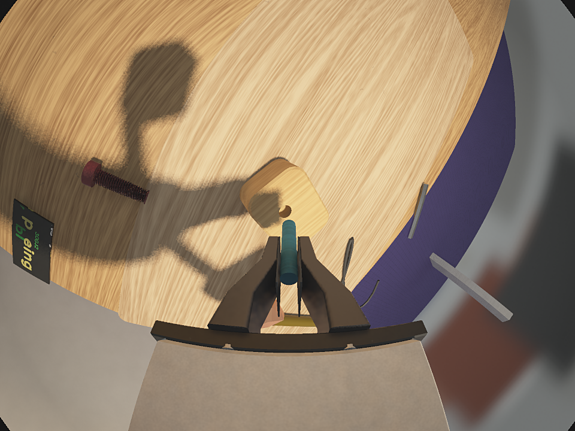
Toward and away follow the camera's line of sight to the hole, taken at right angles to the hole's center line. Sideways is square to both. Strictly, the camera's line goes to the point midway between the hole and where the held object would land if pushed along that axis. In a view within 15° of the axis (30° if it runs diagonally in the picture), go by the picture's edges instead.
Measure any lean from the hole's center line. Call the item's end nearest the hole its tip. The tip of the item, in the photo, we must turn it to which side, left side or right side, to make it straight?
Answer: left

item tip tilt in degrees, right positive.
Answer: 20.6

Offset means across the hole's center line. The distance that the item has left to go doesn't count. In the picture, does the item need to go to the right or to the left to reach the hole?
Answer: It needs to go to the right.

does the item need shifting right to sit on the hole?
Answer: yes
